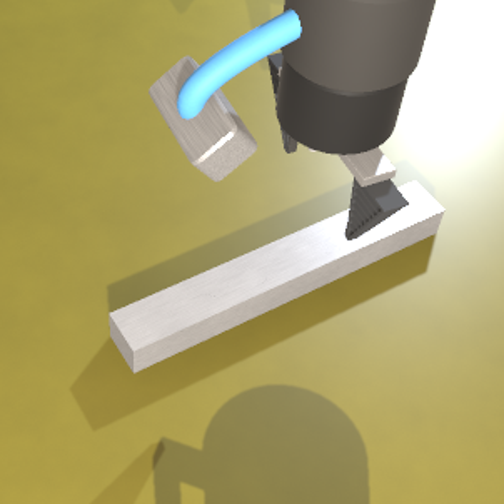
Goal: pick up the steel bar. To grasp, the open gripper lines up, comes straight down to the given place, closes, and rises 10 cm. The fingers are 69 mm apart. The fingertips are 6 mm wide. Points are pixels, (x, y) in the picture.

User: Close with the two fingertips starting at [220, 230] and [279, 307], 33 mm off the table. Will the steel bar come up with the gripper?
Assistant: No
